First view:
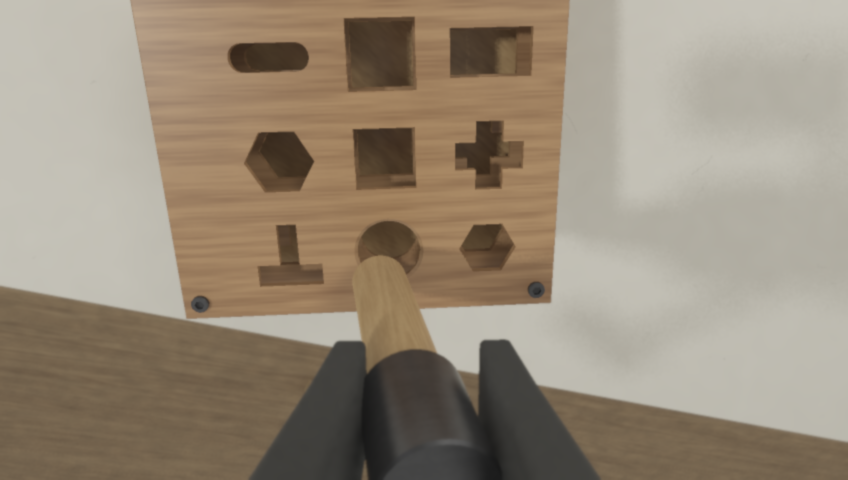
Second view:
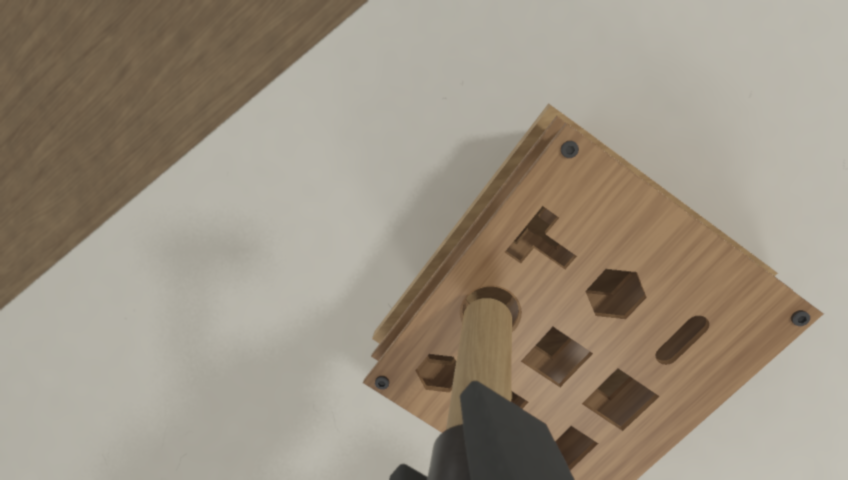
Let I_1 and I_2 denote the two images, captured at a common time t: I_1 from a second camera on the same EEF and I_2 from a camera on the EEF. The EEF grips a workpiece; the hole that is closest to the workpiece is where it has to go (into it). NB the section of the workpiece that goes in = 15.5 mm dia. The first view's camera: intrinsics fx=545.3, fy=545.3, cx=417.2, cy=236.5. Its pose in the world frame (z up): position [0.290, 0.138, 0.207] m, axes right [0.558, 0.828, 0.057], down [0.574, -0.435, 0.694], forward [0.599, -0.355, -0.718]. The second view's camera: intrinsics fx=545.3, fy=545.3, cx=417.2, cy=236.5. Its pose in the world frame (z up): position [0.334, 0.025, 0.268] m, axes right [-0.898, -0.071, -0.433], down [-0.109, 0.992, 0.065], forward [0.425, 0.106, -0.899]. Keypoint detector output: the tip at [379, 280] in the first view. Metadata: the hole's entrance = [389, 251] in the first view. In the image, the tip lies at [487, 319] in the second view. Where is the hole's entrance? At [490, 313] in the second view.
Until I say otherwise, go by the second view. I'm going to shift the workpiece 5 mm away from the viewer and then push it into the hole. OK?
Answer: No. Swing the workpiece's tail end 5° to the right and 5° toward the viewer, pivoting on its tip. Then make that move, and guide it straight in.
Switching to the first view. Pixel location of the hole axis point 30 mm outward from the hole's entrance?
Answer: [389, 291]
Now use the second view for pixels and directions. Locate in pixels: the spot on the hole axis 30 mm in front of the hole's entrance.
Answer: [494, 360]
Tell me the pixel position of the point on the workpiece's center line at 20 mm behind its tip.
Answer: [484, 357]
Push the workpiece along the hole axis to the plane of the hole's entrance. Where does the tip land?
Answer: [486, 300]
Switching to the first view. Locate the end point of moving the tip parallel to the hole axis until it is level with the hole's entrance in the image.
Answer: [379, 264]
